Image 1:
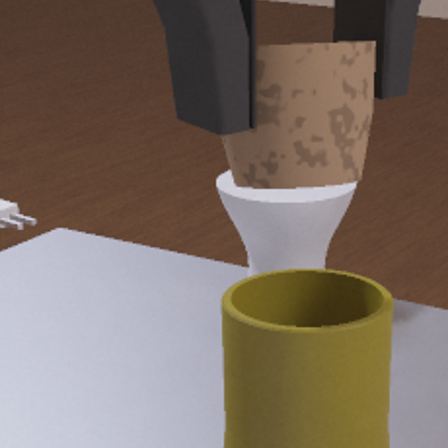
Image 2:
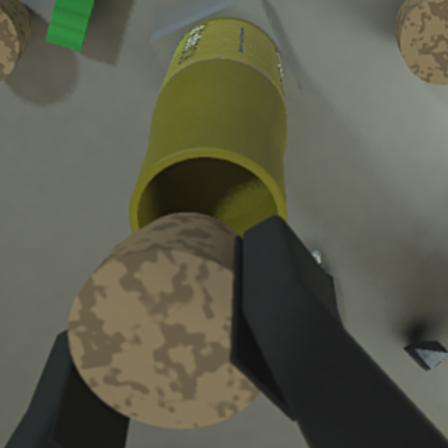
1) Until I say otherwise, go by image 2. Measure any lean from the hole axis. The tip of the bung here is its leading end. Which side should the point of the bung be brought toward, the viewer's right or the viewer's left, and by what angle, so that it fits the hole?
The viewer's left, 3°

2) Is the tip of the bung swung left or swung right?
It's swung right.

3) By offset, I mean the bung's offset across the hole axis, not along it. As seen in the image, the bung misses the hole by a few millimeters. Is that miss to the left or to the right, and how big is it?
To the left, 1.8 mm

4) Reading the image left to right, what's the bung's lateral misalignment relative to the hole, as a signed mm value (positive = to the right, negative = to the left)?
-1.8 mm

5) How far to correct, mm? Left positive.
-1.8 mm

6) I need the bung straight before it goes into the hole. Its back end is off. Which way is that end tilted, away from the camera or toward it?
Toward the camera.

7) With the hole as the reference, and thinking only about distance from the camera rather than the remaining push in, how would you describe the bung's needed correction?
Further from the camera

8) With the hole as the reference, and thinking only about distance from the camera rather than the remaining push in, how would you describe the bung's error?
Closer to the camera than the target

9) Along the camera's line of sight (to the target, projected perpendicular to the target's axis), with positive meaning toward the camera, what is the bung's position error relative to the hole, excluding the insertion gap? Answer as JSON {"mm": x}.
{"mm": 2.0}
